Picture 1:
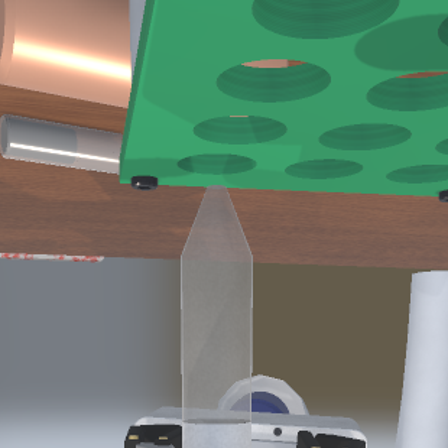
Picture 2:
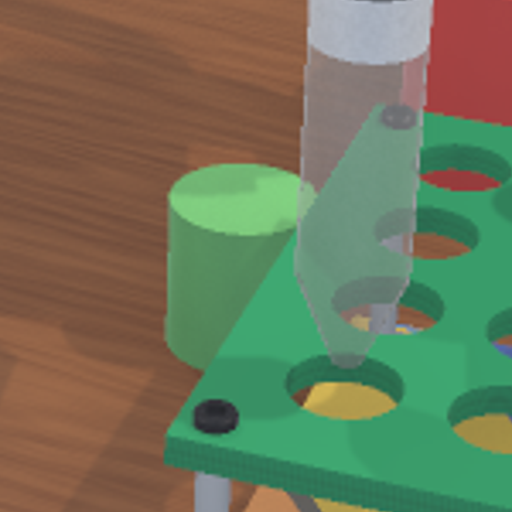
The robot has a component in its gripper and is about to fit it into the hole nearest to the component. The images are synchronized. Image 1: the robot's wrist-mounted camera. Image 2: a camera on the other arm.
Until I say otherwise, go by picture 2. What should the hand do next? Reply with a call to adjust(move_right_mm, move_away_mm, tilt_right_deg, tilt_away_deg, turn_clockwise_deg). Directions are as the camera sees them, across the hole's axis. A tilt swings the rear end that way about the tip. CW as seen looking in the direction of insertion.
adjust(0.0, 0.4, 0, 0, 0)
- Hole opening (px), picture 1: [216, 164]
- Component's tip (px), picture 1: [216, 187]
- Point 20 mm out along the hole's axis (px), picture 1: [216, 261]
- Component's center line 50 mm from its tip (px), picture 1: [216, 416]
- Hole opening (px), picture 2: [345, 385]
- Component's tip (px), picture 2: [346, 361]
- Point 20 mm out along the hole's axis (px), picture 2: [353, 266]
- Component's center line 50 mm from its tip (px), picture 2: [368, 45]
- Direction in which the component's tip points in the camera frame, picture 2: [-0.05, 0.89, 0.45]
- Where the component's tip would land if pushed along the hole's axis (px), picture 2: [344, 387]
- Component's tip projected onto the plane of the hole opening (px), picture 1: [216, 165]
